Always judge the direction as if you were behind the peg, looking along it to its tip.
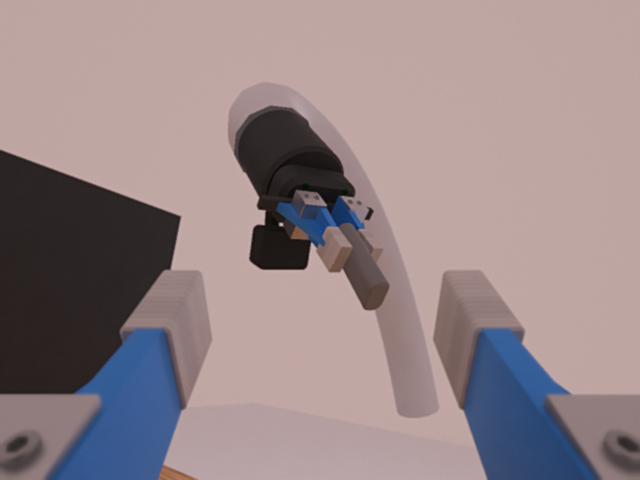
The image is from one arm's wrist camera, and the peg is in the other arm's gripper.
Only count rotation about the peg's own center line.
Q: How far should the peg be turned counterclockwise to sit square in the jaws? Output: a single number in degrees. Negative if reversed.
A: 11
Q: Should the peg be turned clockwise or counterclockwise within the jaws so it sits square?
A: Counterclockwise
